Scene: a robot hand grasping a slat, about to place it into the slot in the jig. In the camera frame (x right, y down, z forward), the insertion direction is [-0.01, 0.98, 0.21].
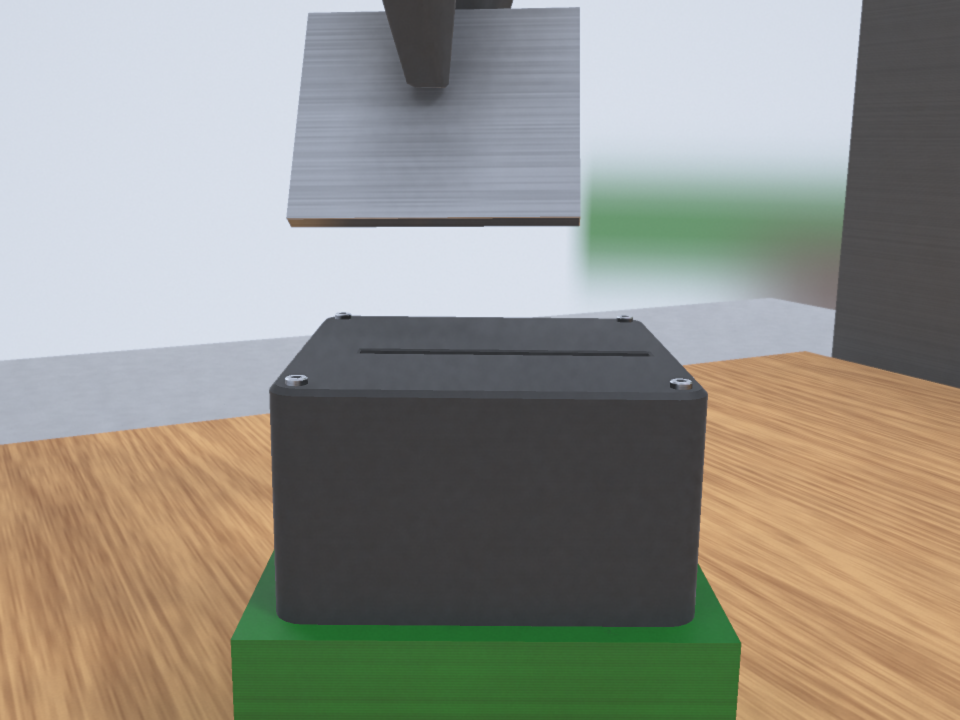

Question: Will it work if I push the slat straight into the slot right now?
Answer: No. Tilt the slat's upper end 32 deg towards the camera, pivoting on its leading end. Twist it 5 deg counterclockwise, as seen from its upper end. Move the slat 16.5 mm right and 1.9 mm towards the camera. Then guide it straight in.
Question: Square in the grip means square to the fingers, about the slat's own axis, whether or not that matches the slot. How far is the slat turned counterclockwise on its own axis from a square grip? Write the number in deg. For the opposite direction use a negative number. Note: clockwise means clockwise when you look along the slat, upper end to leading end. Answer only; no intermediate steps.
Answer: 23
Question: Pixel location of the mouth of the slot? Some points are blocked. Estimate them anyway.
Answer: (505, 352)
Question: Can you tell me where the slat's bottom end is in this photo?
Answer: (432, 222)
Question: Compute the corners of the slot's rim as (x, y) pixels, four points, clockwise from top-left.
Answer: (360, 348), (648, 351), (652, 356), (358, 353)
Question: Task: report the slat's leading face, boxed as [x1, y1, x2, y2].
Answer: [286, 217, 580, 228]
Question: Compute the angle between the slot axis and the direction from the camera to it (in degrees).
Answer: 78 deg
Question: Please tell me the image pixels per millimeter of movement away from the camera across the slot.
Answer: 0.9
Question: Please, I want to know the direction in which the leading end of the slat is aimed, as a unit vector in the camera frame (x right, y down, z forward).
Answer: [-0.03, 0.94, -0.34]
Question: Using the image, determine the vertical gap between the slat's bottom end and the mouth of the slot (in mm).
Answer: 28.8 mm
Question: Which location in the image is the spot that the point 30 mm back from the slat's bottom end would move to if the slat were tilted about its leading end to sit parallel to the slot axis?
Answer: (433, 82)
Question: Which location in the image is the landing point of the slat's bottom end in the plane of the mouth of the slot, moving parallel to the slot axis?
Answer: (432, 349)
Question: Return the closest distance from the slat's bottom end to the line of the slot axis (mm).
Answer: 16.6 mm
